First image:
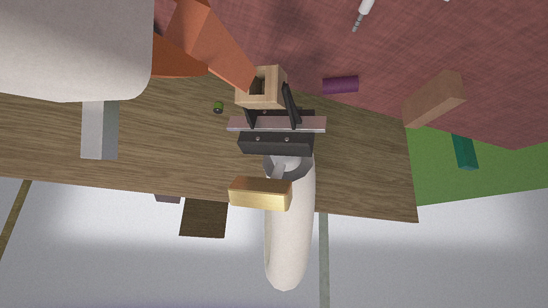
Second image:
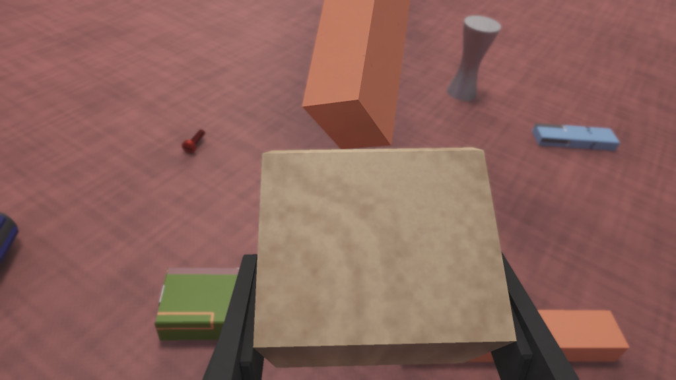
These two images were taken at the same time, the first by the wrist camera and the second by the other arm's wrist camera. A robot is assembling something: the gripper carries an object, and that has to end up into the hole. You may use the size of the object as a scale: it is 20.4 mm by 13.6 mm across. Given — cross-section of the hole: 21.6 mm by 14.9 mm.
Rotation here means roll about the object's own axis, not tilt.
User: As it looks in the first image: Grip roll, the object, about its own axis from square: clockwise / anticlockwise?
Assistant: clockwise

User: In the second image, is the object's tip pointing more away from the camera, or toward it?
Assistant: toward

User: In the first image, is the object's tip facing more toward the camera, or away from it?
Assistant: away

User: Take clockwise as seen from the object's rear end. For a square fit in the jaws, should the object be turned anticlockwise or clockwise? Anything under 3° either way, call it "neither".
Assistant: anticlockwise
